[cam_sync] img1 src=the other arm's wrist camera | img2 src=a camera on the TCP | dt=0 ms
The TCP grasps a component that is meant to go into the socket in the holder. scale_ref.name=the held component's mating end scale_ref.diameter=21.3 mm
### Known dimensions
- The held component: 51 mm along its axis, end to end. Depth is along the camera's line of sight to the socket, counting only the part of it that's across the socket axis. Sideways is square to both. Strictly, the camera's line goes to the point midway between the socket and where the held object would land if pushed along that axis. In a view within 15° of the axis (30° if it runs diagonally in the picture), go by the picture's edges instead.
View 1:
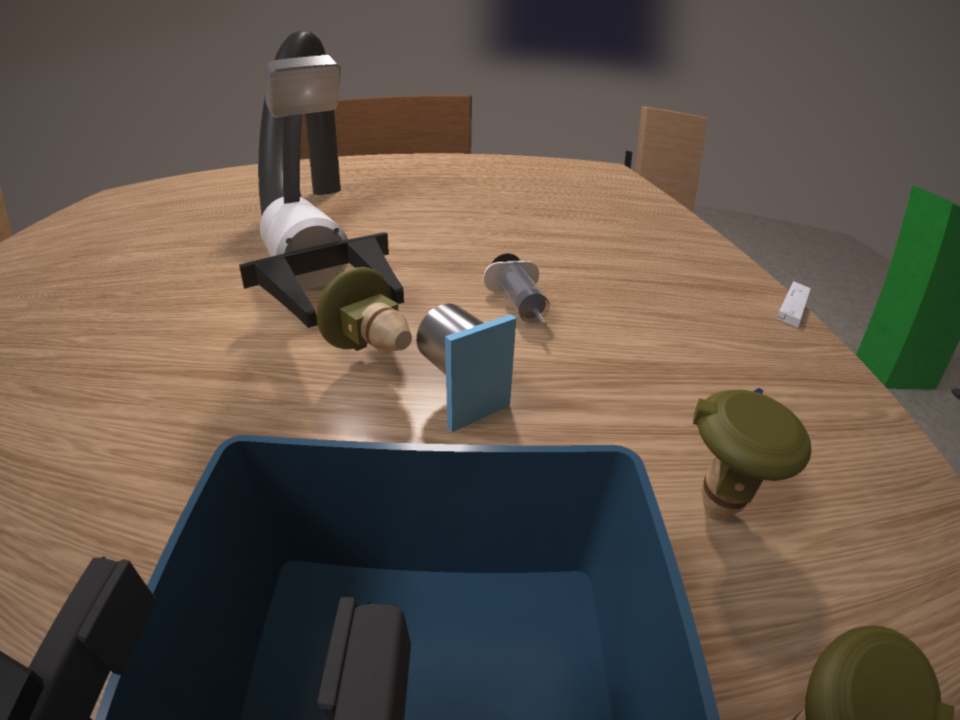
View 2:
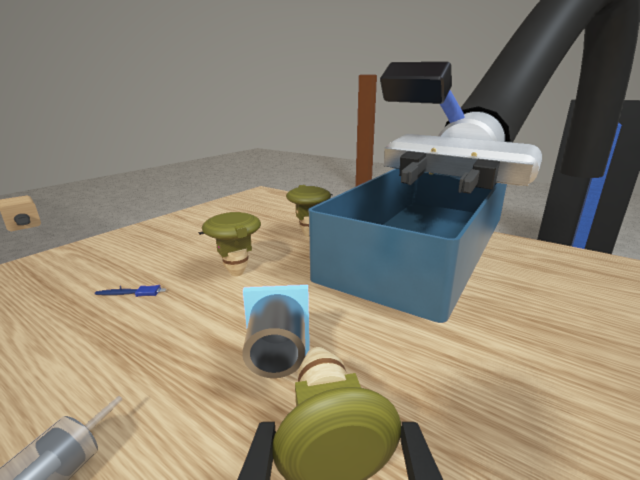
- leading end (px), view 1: (403, 340)
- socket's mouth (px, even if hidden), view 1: (442, 332)
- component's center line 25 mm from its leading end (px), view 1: (375, 322)
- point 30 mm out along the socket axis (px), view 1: (412, 309)
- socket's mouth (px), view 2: (274, 354)
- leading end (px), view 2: (316, 355)
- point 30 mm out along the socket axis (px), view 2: (269, 406)
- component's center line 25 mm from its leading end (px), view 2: (327, 397)
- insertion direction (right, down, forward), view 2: [-0.08, -0.38, 0.92]
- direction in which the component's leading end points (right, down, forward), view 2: [-0.20, -0.37, 0.91]
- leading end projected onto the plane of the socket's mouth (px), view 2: (316, 351)
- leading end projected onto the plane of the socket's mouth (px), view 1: (406, 343)
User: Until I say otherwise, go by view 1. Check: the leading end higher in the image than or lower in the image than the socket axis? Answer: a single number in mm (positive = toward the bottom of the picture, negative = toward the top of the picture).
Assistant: 15.0
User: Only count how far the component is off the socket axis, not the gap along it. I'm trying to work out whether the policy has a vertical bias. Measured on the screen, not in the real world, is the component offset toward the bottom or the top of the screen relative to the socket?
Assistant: Bottom
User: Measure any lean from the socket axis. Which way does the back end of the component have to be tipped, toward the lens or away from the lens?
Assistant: Away from the lens
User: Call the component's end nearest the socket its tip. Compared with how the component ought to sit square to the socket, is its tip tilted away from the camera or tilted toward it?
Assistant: Away from the camera
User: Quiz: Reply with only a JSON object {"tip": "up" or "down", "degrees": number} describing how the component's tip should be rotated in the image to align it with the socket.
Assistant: {"tip": "down", "degrees": 5}
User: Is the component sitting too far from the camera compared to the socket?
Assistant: No
